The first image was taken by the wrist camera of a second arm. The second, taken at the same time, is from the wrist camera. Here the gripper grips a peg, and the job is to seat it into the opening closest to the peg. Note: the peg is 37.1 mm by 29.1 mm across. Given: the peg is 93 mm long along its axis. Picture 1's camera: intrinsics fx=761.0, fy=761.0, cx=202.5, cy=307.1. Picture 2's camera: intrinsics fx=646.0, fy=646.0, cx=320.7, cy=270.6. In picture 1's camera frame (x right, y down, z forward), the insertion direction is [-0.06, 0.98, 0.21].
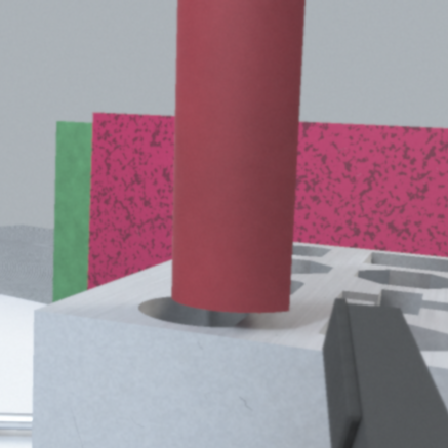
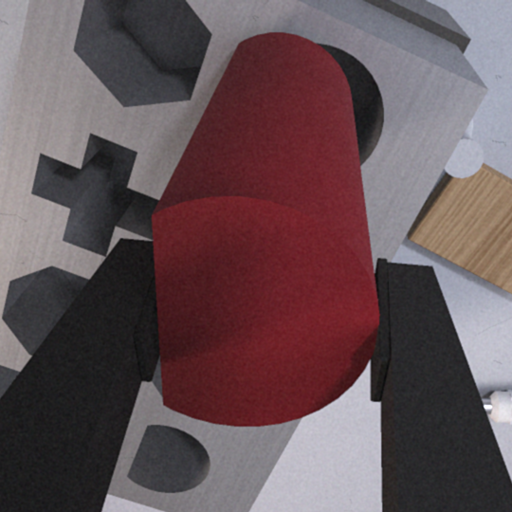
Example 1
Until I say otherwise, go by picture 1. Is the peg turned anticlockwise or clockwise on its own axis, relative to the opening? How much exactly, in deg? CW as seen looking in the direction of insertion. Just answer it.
19° anticlockwise
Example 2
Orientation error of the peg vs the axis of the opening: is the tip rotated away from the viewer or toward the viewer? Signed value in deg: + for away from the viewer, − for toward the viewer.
-1
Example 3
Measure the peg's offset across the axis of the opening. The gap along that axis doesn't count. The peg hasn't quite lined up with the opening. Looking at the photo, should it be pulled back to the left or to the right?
It should be pulled back to the left.
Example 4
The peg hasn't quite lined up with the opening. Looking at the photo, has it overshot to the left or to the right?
It has overshot to the right.
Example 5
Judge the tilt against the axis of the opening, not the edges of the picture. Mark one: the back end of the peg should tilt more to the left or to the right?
right
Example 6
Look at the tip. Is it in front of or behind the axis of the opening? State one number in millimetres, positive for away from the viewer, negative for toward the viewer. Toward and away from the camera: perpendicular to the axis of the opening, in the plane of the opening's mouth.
-2.3
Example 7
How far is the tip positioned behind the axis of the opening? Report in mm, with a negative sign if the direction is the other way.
-2.3
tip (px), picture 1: (242, 298)
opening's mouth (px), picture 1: (208, 310)
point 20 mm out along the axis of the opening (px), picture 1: (213, 235)
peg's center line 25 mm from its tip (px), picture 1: (245, 202)
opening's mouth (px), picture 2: (312, 117)
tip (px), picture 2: (279, 108)
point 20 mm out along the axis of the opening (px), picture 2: (308, 142)
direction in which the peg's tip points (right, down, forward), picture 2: [0.00, -0.52, 0.85]
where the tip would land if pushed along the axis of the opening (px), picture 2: (280, 103)
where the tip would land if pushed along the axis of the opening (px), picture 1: (240, 314)
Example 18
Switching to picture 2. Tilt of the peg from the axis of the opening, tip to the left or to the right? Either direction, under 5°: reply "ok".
ok
